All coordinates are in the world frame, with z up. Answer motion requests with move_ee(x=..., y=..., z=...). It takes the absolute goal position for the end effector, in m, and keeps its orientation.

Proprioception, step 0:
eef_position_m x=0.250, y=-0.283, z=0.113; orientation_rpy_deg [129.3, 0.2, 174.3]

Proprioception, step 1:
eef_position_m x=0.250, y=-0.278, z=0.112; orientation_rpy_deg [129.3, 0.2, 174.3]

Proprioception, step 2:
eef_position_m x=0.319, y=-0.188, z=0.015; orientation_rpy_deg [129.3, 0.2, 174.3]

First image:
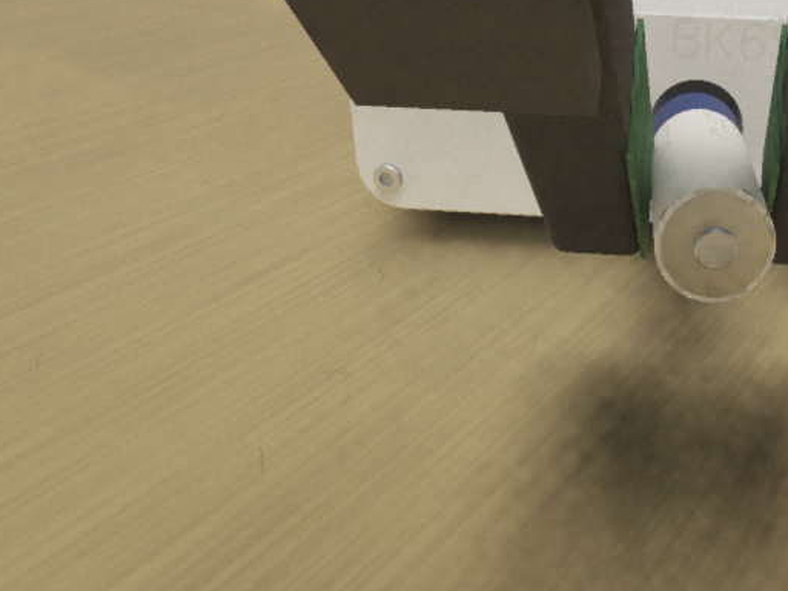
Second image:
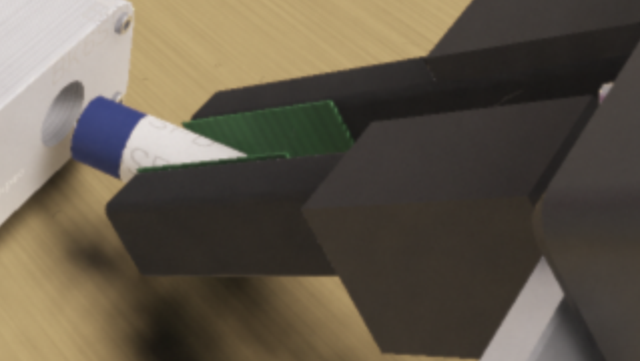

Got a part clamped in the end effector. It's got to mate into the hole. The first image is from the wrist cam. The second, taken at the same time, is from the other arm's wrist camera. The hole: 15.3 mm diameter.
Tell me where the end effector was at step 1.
x=0.250, y=-0.278, z=0.112
